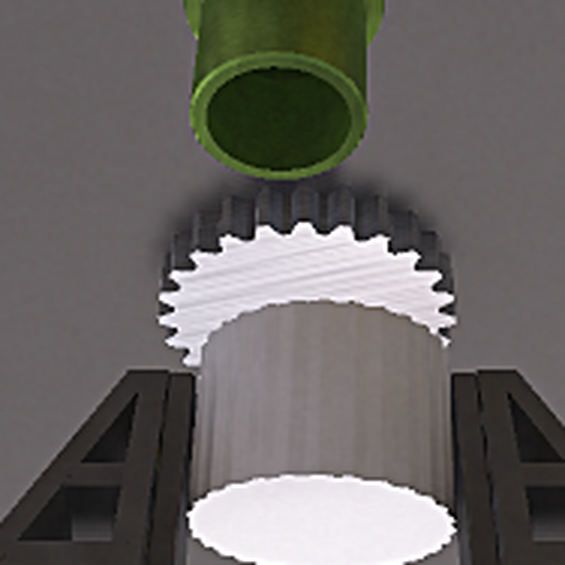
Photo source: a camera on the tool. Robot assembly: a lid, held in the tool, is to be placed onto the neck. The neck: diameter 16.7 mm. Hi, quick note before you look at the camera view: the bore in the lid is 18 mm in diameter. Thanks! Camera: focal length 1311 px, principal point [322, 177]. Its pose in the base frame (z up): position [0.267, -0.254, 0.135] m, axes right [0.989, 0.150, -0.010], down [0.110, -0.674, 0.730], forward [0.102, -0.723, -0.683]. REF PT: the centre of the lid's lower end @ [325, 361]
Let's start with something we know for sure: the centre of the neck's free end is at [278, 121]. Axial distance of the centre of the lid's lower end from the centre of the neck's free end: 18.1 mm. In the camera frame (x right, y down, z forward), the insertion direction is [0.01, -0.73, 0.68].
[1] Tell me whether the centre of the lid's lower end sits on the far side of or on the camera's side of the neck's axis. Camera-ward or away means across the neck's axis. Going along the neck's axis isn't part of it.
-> far side
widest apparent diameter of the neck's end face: 178 px
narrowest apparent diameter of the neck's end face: 126 px

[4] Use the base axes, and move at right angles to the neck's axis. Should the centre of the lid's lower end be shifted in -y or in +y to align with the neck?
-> +y
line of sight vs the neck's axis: 45°
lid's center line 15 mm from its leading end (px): [320, 520]

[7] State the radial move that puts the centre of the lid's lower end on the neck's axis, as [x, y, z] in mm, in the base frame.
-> [-6.4, 12.0, 0.0]

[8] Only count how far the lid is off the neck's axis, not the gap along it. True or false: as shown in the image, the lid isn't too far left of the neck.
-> True
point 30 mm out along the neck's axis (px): [265, 391]

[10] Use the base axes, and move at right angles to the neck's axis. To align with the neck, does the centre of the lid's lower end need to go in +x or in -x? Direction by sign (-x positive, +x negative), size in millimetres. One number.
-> +6.4
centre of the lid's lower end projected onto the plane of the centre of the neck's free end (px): [327, 212]

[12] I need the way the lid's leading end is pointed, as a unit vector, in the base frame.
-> [0.00, 0.14, -0.99]
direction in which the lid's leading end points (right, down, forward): [0.03, -0.82, 0.58]
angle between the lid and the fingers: 17°
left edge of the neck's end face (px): [189, 118]
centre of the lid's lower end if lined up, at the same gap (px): [271, 272]

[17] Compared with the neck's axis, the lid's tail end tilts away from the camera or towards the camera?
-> away

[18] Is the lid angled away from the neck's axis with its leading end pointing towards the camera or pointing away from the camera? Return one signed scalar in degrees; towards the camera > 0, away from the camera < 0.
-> +8
